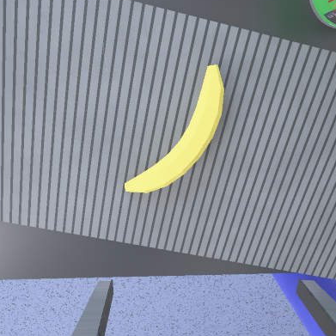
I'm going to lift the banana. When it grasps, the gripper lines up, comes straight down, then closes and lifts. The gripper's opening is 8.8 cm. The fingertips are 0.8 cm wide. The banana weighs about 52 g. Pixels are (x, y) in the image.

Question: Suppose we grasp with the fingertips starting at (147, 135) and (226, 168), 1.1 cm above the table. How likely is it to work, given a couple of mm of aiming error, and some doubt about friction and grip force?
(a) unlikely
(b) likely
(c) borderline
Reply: c
